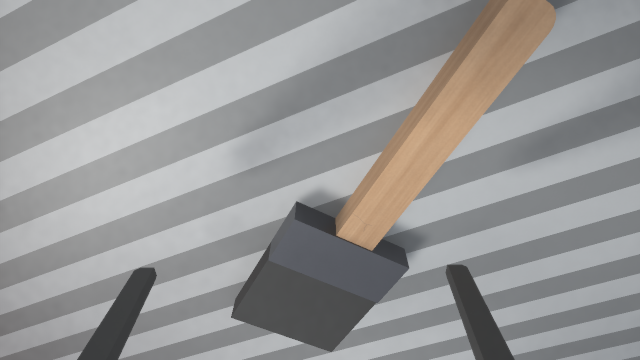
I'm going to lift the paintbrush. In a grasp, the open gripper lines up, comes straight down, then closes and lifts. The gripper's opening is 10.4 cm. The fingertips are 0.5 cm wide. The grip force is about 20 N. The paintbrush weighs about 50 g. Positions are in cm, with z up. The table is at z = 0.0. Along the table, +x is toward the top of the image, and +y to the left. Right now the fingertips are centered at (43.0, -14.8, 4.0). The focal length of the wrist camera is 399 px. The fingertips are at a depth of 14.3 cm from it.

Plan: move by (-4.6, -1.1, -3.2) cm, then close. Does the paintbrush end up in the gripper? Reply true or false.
true
